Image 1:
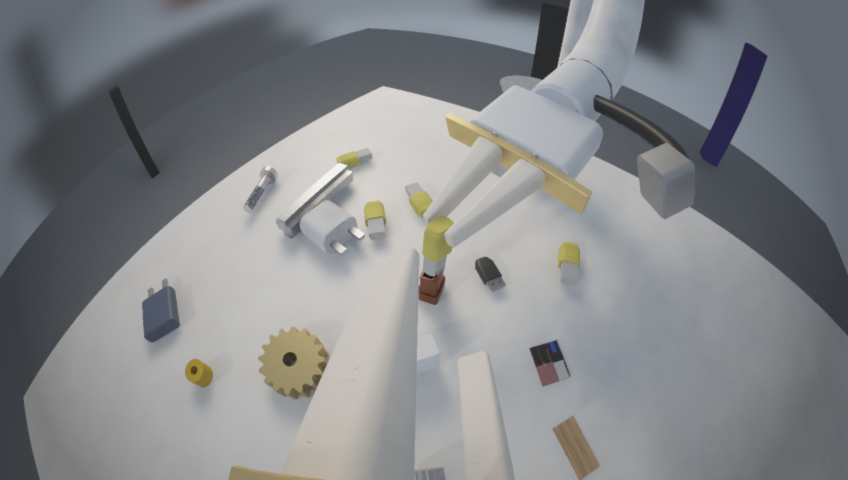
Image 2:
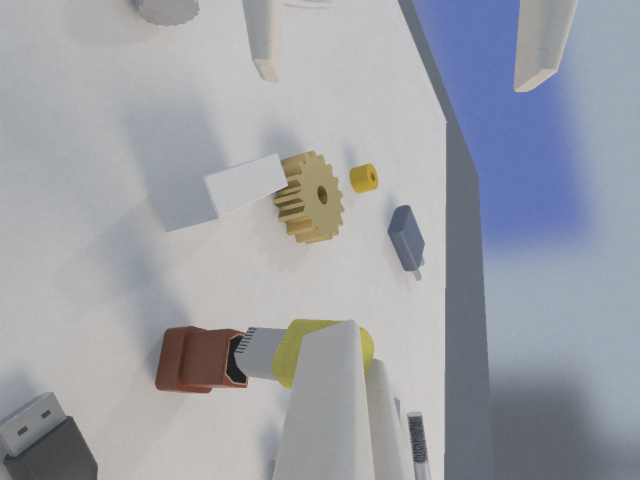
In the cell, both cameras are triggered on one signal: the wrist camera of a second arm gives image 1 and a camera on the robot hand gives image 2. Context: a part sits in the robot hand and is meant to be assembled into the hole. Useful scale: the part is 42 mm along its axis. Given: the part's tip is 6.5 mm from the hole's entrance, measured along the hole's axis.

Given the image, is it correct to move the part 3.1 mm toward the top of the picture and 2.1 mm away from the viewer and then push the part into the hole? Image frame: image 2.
No. That move goes the wrong way. Swing the part's rear end 6° toward the top of the picture and 3° away from the viewer, pivoting on its tip. Turn it 26° anticlockwise, as seen from its rear end. Shift the part 3.1 mm toward the bottom of the picture and 2.1 mm away from the viewer. Then slide it straight in.
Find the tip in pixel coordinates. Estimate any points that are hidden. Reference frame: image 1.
(434, 269)
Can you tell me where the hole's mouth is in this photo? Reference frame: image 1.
(432, 270)
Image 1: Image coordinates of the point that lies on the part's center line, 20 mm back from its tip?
(437, 249)
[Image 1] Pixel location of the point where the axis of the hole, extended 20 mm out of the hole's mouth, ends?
(432, 253)
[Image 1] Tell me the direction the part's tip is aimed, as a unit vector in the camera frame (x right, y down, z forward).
[-0.07, 0.72, 0.69]
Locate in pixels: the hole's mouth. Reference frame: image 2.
(238, 358)
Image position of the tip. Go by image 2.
(248, 348)
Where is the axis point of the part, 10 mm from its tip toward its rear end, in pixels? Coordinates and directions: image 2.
(271, 350)
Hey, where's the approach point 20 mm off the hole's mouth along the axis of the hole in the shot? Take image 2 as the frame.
(285, 356)
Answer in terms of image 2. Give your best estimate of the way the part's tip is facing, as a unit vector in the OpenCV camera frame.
[-0.82, 0.07, 0.56]
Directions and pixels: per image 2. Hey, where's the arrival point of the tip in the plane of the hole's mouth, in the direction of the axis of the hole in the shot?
(234, 349)
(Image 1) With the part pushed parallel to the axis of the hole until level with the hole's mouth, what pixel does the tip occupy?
(434, 274)
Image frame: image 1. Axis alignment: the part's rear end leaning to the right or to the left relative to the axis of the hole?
right
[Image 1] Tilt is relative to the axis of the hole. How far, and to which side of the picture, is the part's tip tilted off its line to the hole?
3° to the left
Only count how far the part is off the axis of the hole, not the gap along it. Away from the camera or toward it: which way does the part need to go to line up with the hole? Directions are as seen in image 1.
away
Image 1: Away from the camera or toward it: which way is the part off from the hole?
toward
